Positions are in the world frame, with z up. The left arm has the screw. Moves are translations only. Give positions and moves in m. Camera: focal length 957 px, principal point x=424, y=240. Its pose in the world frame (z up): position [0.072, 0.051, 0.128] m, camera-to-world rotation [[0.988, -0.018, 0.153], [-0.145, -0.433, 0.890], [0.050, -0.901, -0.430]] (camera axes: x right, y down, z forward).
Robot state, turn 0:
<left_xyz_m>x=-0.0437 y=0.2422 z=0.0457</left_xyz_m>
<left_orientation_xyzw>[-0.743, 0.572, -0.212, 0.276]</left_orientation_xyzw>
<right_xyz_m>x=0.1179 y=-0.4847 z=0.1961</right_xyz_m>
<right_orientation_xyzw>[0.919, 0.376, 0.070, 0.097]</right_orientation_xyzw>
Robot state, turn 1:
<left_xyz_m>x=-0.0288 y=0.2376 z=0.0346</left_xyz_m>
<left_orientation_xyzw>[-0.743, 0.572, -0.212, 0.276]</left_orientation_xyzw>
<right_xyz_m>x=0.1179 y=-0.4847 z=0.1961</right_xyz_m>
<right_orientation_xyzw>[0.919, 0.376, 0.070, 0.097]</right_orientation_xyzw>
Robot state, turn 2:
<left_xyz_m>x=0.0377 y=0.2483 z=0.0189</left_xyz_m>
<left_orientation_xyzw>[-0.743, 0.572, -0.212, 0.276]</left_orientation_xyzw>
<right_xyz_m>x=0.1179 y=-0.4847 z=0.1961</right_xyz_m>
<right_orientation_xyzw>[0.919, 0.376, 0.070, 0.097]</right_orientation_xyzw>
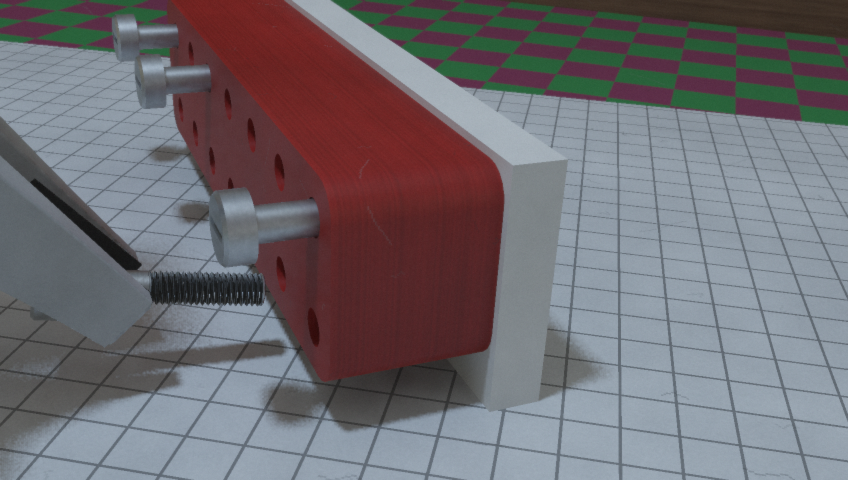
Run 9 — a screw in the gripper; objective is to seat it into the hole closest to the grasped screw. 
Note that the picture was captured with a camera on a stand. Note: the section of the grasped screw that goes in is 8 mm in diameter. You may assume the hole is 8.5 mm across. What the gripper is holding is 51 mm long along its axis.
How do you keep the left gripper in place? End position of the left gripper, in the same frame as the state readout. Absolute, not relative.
x=0.0377 y=0.2483 z=0.0189
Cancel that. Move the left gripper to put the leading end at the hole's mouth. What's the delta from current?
x=0.0044 y=0.0010 z=0.0036
